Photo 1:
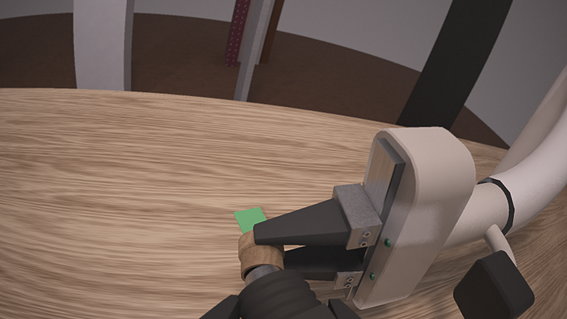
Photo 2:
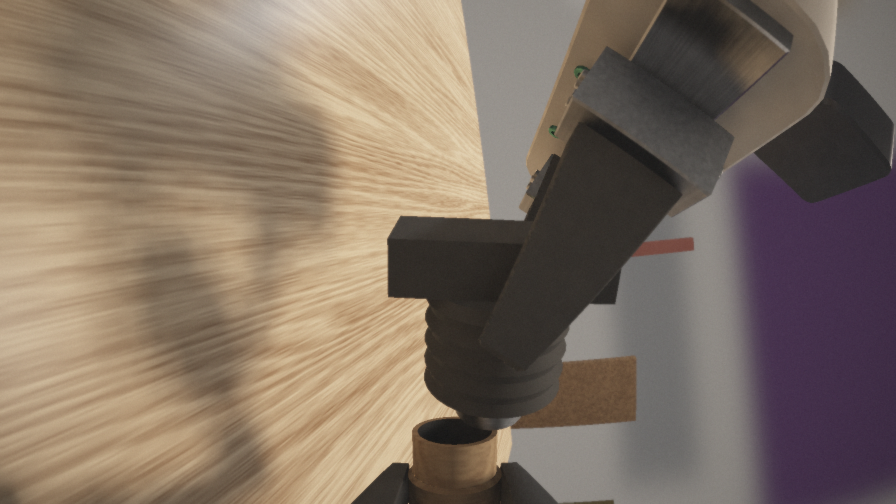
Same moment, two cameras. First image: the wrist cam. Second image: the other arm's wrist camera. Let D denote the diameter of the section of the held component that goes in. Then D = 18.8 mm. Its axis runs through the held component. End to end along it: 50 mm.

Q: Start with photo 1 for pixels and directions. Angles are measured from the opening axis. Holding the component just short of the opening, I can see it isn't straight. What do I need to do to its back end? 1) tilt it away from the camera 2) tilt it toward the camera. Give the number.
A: 1

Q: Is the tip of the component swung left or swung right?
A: It's swung left.

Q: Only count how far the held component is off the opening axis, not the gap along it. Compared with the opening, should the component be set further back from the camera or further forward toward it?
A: Further back

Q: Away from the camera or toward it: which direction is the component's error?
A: Toward the camera.
